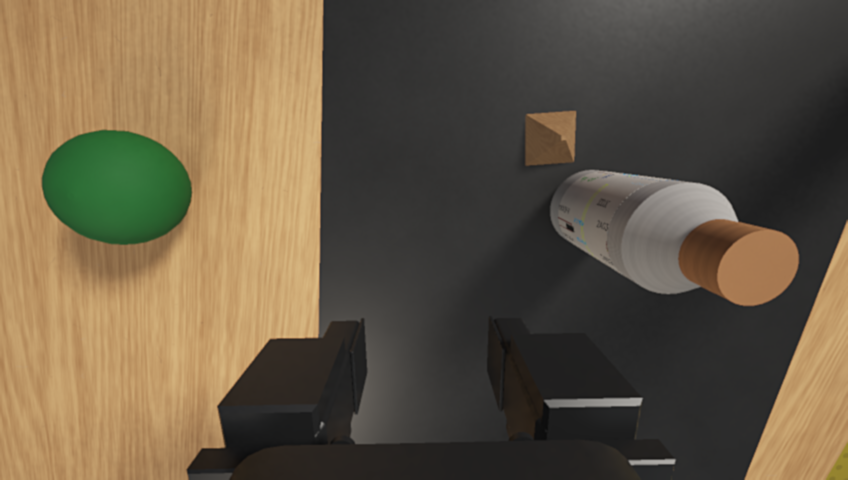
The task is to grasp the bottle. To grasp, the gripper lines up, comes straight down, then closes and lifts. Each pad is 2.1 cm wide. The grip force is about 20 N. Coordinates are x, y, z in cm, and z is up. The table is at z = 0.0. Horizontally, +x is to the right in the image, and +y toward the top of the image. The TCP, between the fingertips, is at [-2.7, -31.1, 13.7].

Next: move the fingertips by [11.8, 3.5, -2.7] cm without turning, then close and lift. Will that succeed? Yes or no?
Yes
